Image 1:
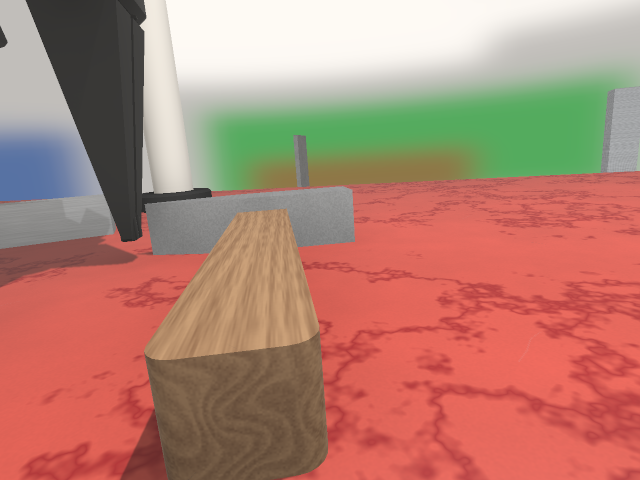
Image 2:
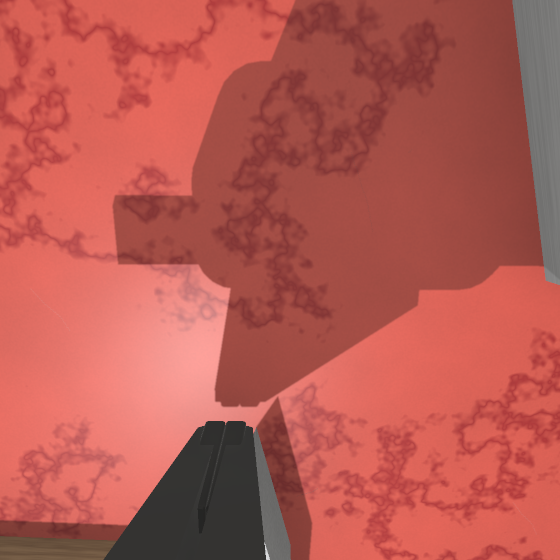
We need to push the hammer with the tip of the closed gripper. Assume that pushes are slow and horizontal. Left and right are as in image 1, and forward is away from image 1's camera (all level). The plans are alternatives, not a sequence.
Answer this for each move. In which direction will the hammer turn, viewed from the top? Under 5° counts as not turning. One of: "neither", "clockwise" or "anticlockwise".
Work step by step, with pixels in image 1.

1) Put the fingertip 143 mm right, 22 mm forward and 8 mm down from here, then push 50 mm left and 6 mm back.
Center of mass: [270, 221]
Path: [385, 227] to [303, 235]
Looking along the push, its line passes 3 mm right of the center of mass.
That leaves almost no lever to turn it.
Answer: neither

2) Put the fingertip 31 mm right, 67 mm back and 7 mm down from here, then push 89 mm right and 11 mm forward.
Center of mass: [270, 221]
Path: [130, 289] to [360, 265]
Looking along the push, its line passes 71 mm right of the center of mass.
Pushing on the right turns it counterclockwise.
Answer: anticlockwise

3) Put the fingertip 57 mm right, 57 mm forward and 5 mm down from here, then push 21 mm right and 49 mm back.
Center of mass: [270, 221]
Path: [253, 223] to [274, 235]
Looking along the push, its line passes 1 mm left of the center of mass.
That leaves almost no lever to turn it.
Answer: neither

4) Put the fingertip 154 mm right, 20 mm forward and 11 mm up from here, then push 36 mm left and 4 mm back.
Center of mass: [270, 221]
Path: [403, 197] to [343, 202]
The line of the push goes through the center of mass.
That leaves almost no lever to turn it.
Answer: neither

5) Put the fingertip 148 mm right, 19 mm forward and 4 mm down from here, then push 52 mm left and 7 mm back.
Center of mass: [270, 221]
Path: [394, 223] to [307, 231]
Looking along the push, its line passes 2 mm left of the center of mass.
That leaves almost no lever to turn it.
Answer: neither
